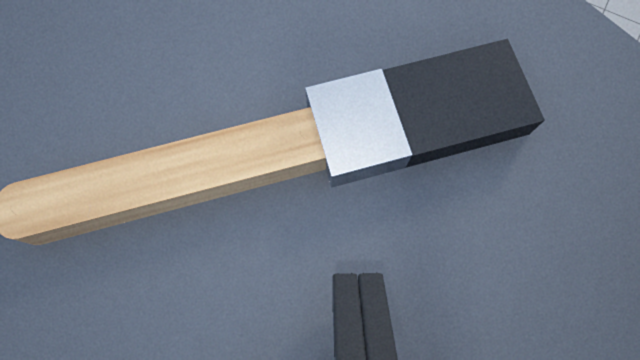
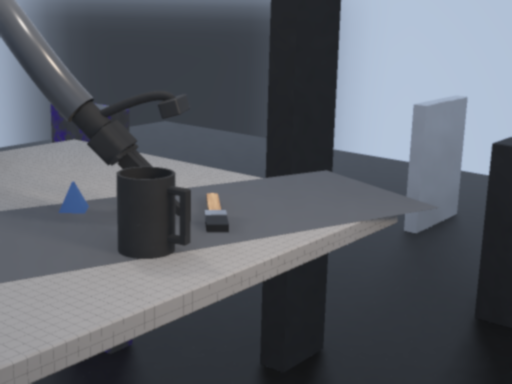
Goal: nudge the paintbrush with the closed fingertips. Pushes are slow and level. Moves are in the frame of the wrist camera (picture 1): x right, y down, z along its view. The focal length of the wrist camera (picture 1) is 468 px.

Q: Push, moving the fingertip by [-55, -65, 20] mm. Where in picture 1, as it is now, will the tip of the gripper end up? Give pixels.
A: [191, 80]

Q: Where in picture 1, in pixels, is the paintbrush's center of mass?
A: [304, 142]

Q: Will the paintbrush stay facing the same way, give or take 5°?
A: No
